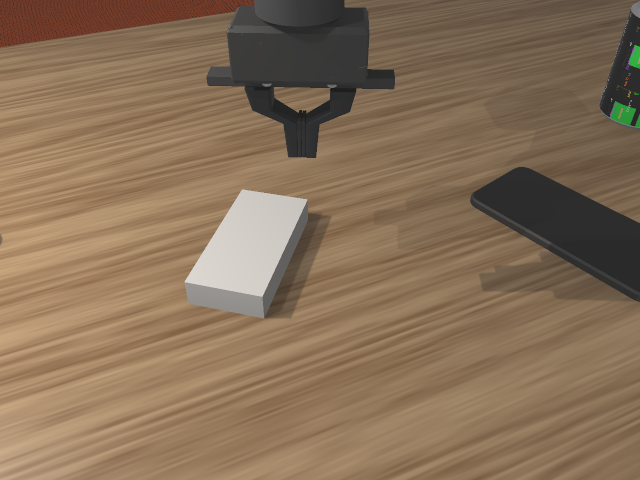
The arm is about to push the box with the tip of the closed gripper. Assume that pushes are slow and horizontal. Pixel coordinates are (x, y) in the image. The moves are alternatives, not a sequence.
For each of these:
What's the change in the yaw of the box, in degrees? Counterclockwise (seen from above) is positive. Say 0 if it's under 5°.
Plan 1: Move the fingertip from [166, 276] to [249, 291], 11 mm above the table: 38
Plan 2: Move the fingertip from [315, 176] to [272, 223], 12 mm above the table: 0
